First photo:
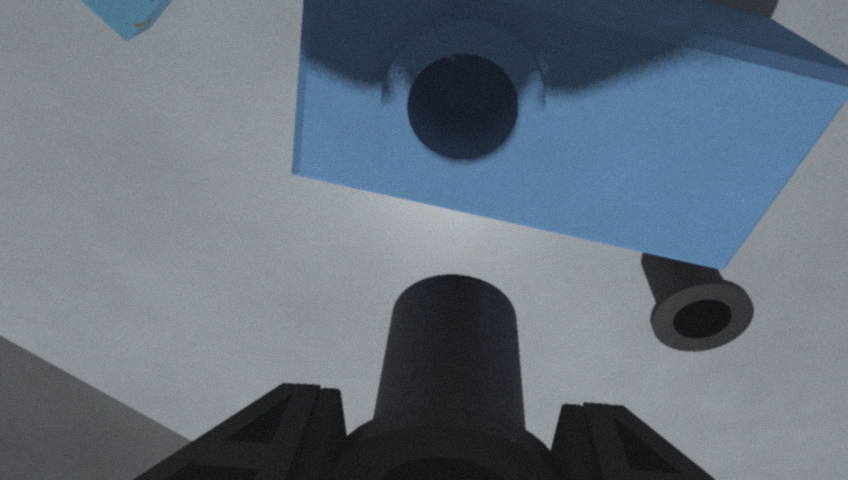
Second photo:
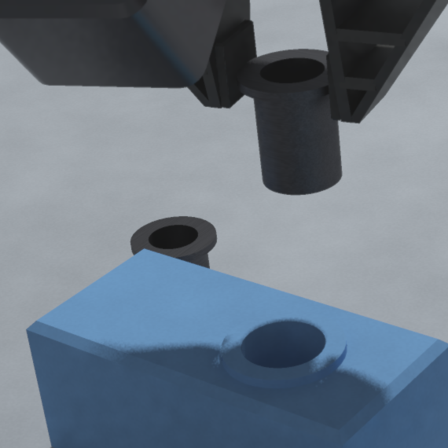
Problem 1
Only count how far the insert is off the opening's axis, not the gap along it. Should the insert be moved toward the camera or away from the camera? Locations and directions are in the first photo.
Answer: toward the camera
